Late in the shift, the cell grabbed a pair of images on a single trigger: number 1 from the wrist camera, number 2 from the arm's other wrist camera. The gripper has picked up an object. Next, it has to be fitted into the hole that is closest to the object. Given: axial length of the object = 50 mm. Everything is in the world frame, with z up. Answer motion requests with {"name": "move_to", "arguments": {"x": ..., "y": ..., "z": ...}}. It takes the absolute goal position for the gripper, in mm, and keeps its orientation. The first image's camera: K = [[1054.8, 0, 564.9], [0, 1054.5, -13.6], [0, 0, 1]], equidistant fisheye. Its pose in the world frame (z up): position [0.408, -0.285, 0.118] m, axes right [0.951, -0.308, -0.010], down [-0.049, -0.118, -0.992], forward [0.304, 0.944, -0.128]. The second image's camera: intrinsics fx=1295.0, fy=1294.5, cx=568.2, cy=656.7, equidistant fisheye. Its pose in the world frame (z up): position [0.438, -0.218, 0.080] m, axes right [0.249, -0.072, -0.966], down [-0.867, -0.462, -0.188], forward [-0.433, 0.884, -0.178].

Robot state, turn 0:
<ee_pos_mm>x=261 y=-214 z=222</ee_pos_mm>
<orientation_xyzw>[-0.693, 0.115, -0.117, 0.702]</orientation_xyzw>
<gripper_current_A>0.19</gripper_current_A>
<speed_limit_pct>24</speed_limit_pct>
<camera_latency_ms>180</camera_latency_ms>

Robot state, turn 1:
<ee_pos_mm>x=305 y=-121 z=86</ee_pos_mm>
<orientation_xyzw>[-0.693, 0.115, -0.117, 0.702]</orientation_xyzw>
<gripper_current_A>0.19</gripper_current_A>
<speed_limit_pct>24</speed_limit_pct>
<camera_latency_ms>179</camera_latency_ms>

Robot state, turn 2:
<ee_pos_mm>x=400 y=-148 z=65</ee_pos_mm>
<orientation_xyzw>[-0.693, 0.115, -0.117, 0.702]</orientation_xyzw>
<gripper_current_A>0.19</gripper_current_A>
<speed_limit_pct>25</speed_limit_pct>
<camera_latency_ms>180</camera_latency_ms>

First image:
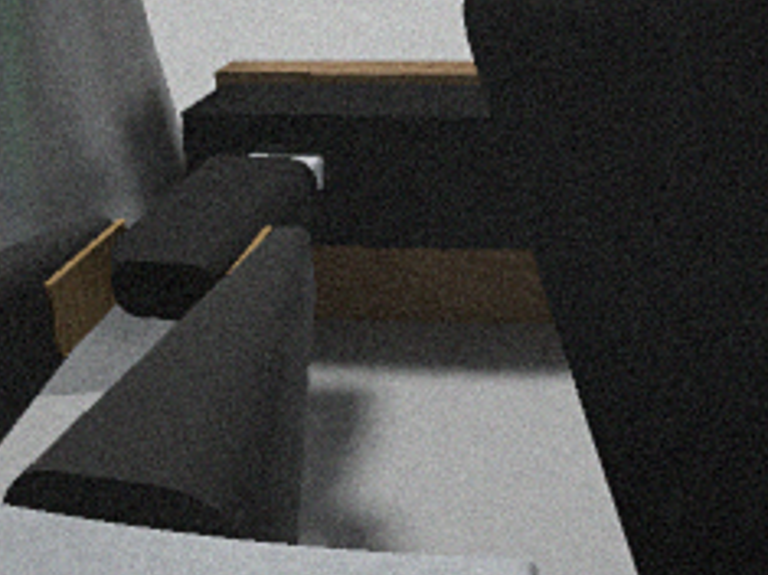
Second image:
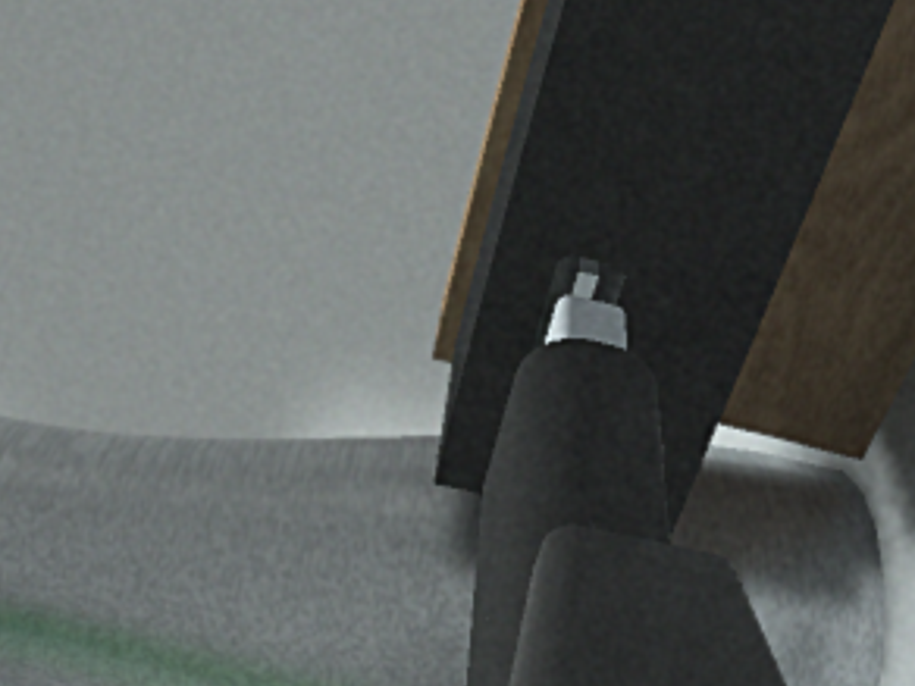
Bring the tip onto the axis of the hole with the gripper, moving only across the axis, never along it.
{"name": "move_to", "arguments": {"x": 400, "y": -148, "z": 65}}
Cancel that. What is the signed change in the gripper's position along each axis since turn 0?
x=139 y=66 z=-157
